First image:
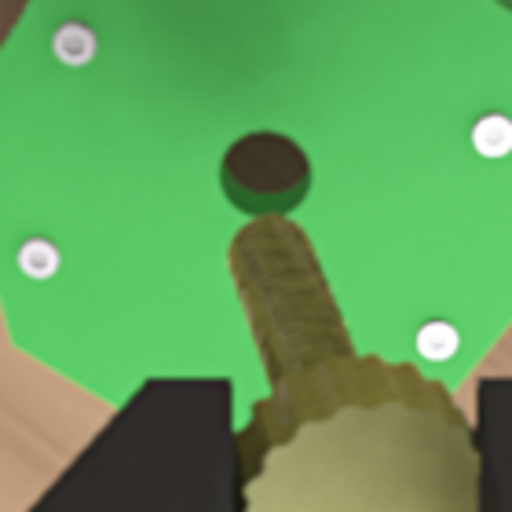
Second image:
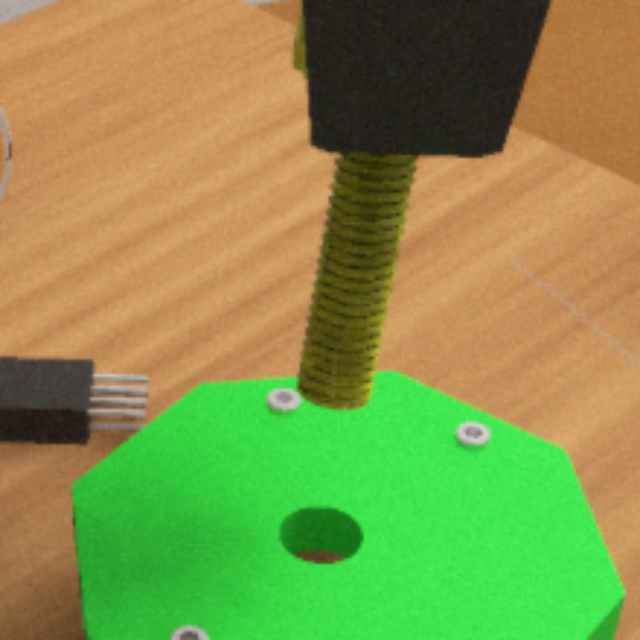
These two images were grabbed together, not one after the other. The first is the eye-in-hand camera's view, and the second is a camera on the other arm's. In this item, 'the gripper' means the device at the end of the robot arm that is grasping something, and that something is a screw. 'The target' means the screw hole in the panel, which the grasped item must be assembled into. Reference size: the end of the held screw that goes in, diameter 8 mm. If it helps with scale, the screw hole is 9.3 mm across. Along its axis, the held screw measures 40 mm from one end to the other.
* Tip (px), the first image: (268, 251)
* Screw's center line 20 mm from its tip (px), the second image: (367, 210)
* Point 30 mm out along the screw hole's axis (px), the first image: (254, 301)
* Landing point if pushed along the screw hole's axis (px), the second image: (321, 529)
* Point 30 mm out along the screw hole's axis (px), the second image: (339, 310)
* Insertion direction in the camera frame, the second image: [0.00, 0.73, 0.68]
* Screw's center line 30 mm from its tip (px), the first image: (338, 435)
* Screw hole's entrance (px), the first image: (265, 175)
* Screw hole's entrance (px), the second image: (320, 534)
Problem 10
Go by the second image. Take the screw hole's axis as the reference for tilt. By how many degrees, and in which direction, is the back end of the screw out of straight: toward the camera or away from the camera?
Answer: 13°, away from the camera
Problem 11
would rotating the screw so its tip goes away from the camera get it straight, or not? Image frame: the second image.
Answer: yes
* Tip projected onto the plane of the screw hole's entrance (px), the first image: (274, 176)
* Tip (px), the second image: (332, 394)
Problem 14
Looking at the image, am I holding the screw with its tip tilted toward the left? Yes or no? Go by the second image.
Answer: Yes
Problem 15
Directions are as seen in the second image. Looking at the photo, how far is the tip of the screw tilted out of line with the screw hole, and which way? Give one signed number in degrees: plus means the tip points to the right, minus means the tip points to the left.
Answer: -5°
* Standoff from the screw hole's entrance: 19 mm
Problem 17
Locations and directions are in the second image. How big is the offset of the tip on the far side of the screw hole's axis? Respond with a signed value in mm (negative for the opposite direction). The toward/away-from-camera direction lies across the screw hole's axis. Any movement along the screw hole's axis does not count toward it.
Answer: 1
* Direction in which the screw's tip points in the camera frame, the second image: [-0.12, 0.85, 0.51]
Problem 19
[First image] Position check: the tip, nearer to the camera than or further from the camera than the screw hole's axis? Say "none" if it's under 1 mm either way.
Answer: none
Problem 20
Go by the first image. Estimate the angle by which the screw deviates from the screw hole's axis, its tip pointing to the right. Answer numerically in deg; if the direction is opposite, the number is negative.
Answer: -13
